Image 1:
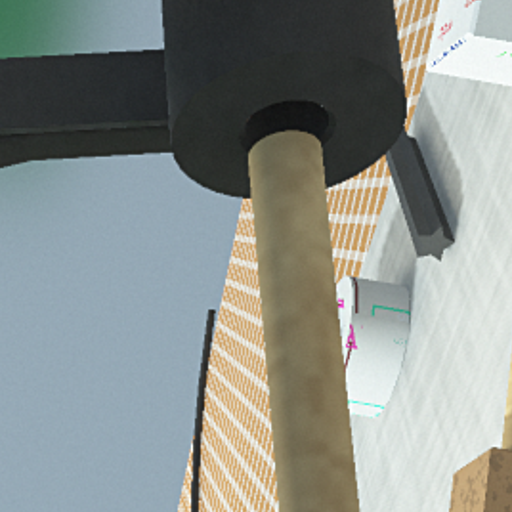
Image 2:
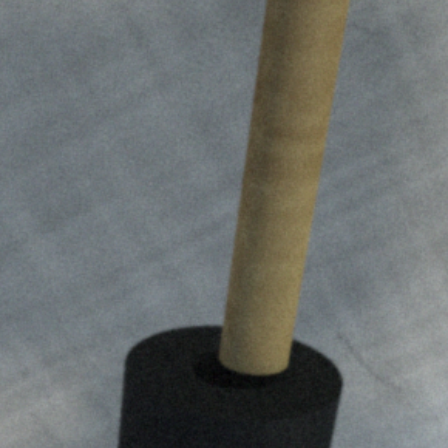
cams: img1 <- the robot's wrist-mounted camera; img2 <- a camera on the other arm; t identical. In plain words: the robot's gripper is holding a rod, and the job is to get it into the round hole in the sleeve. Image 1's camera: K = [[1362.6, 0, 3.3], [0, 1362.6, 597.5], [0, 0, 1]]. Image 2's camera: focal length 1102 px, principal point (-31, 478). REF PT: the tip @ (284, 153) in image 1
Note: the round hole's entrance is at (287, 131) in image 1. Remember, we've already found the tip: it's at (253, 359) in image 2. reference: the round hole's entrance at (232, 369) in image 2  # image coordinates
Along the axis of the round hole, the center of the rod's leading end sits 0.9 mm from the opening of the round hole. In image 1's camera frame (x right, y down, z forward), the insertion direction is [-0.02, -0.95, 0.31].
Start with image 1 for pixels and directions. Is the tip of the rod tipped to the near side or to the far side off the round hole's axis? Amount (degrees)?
0°

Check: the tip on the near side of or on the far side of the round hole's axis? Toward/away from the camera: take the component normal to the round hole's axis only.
Far side

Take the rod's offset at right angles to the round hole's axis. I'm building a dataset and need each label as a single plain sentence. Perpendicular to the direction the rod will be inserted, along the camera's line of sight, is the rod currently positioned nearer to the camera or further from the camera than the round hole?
It is positioned further from the camera.
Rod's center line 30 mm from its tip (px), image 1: (317, 492)
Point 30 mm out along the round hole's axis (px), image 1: (320, 472)
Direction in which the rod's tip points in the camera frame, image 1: [-0.02, -0.95, 0.31]
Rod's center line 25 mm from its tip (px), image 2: (298, 61)
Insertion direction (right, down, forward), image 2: [0.00, 0.85, 0.53]
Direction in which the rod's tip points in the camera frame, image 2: [0.00, 0.85, 0.53]
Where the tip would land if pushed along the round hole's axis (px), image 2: (251, 368)
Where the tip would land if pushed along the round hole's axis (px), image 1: (283, 144)
